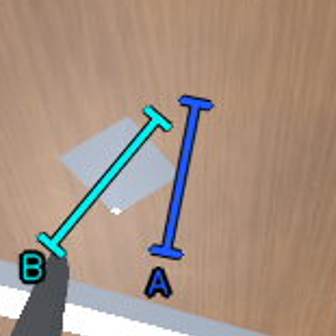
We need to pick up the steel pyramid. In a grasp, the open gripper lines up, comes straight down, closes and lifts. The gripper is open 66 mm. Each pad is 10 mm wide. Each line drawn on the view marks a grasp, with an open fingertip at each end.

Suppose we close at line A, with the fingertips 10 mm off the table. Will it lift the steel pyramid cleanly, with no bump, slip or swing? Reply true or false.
false
